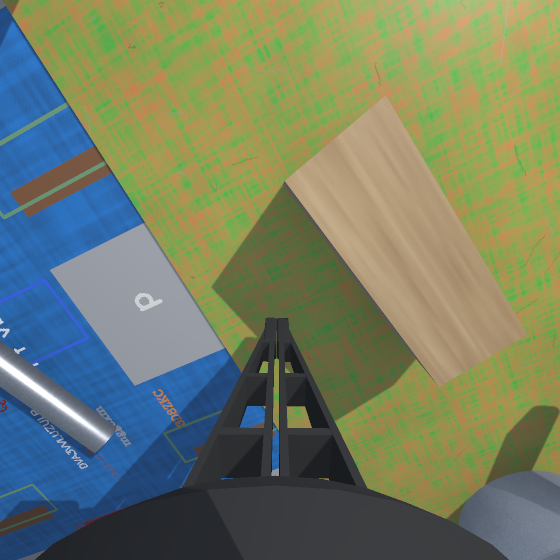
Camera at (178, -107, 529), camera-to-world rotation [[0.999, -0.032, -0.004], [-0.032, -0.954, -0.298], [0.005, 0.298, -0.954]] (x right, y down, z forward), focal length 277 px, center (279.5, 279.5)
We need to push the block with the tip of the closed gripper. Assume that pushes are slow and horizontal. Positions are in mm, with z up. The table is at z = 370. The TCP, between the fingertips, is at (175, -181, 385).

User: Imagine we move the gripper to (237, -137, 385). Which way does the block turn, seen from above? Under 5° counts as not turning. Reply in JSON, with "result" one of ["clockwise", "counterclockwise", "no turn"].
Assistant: {"result": "no turn"}
